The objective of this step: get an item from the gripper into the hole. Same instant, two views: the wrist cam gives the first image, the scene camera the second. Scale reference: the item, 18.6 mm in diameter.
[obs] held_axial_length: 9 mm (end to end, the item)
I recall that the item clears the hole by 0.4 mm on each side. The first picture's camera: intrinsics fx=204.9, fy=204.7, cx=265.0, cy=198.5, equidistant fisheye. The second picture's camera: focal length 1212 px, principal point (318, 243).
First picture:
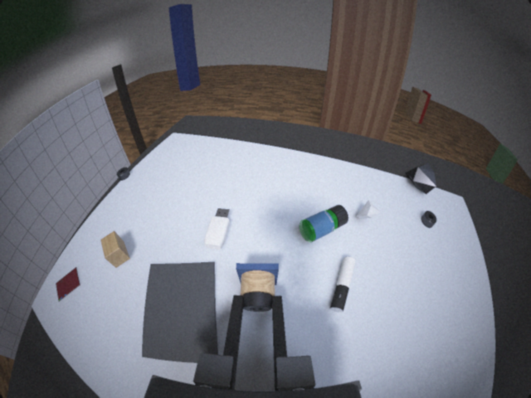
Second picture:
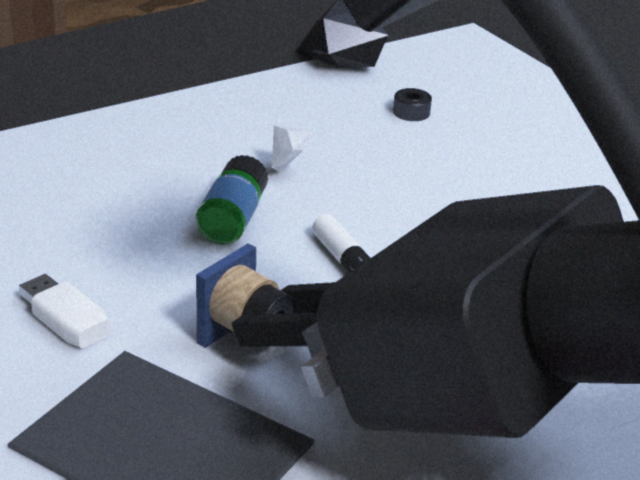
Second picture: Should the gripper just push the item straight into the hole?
Yes. It's lined up and straight, so guide it straight in.
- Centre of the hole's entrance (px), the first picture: (257, 295)
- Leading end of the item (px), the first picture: (257, 295)
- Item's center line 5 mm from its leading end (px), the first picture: (257, 303)
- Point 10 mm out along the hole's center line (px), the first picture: (257, 310)
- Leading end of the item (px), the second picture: (259, 308)
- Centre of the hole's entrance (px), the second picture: (259, 309)
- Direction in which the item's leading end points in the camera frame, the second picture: [-0.77, -0.38, 0.51]
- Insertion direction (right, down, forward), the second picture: [-0.77, -0.38, 0.51]
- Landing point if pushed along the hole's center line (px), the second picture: (259, 308)
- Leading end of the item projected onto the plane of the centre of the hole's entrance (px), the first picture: (257, 295)
